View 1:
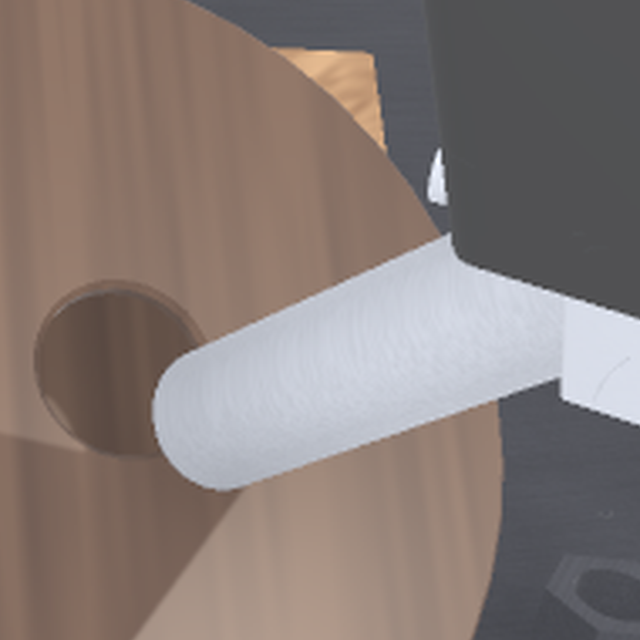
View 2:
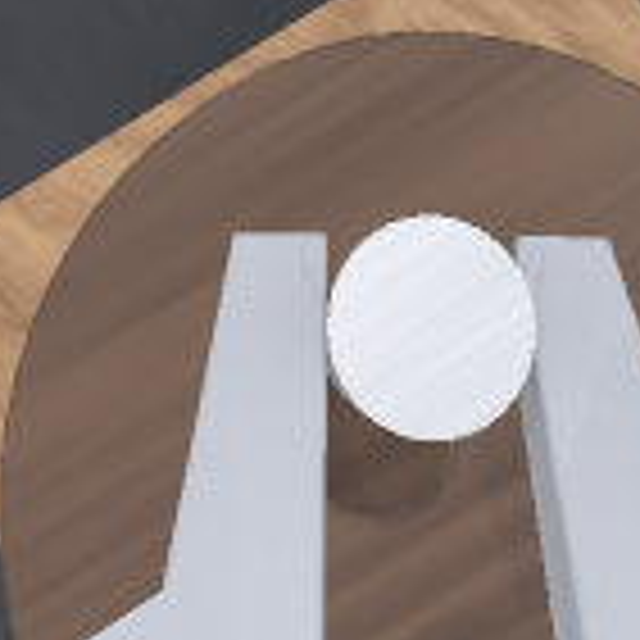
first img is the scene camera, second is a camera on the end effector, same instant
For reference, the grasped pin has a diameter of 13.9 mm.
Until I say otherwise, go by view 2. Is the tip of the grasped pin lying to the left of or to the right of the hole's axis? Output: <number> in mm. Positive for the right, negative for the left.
1.1
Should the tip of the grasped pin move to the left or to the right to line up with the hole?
left
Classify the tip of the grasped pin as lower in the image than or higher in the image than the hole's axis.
higher
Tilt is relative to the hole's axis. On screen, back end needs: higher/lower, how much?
Lower, 10.4°
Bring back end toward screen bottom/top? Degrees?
Toward screen bottom, 10.4°
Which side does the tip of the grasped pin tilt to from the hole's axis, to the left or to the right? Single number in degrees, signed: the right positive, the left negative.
-0.4
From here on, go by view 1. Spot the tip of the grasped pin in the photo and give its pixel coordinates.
(216, 418)
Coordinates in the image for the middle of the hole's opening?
(125, 368)
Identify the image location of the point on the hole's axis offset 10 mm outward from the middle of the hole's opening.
(157, 335)
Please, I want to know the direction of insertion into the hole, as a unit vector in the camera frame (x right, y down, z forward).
[-0.28, 0.35, 0.89]
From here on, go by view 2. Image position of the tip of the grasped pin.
(386, 344)
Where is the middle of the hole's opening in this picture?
(375, 435)
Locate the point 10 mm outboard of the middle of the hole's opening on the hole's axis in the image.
(378, 457)
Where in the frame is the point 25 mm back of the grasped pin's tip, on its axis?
(395, 340)
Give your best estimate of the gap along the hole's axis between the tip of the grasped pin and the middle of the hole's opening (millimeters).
2.9 mm
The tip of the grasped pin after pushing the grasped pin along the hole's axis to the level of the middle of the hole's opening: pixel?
(385, 339)
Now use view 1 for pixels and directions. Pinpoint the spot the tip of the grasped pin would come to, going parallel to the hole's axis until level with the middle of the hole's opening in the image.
(206, 427)
